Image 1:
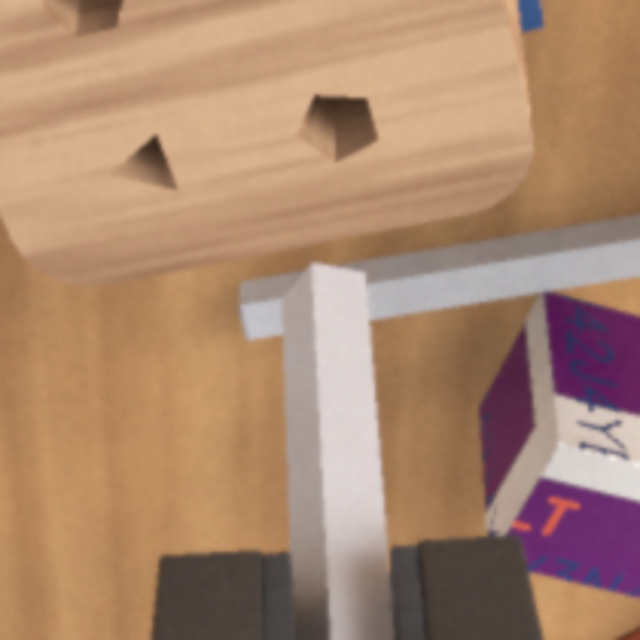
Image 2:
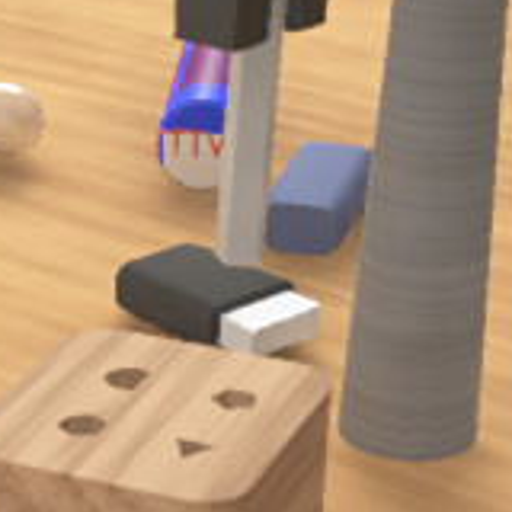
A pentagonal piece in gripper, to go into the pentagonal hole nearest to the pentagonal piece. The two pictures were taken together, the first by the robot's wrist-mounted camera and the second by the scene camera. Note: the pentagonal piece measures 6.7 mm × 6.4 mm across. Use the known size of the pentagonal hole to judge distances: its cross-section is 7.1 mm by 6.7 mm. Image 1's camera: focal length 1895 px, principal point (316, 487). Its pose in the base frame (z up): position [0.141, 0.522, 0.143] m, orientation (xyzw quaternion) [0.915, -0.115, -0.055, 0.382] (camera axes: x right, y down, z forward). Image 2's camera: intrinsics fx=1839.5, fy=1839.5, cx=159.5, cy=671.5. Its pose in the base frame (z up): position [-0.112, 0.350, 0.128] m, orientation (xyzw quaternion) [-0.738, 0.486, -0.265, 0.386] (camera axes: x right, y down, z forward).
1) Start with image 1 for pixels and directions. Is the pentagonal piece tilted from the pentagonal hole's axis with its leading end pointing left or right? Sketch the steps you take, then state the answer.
Leading end at (328, 291)
30 mm back along its center line: (346, 594)
If it were straight, that would be at (323, 588)
The difference has a component of 22.4 px right
At about 15.42 px/mm, that's 22.4 / 15.42 = 1.5 mm
Its rear end leans asin(1.5 / 30) = 3° that way, so its leading end points left
Final answer: left
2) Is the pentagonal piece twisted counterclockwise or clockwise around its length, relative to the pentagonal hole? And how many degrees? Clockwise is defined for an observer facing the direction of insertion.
clockwise, 12°
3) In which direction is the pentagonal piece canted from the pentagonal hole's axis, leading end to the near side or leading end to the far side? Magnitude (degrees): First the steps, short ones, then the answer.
If it were straight, the pentagonal piece would be seen about 40° from end-on
It's seen about 41° from end-on
Its rear end leans 41 - 40 = 1° to the far side, so its leading end points to the near side
Final answer: near side, 1°
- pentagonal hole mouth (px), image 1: (338, 126)
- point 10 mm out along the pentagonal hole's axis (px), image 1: (337, 199)
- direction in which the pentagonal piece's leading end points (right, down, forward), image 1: [-0.04, -0.73, 0.69]
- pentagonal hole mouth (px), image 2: (234, 399)
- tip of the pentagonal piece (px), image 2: (238, 260)
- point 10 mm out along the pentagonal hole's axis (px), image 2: (237, 335)
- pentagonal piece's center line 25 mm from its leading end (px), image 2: (254, 77)
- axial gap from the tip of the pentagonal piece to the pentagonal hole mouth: 21.4 mm
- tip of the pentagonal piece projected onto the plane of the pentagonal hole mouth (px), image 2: (233, 401)
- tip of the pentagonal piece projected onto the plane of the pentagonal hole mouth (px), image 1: (330, 128)
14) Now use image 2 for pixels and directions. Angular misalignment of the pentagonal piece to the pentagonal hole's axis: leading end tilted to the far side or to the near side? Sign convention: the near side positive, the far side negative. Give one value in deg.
2
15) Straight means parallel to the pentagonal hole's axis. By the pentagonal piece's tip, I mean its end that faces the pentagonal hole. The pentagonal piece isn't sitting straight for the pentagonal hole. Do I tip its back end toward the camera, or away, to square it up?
Toward
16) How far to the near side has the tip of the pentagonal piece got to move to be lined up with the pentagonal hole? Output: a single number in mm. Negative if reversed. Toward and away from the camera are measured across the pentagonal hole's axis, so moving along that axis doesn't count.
-0.6
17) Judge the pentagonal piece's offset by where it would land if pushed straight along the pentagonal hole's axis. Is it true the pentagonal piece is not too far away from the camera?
Yes
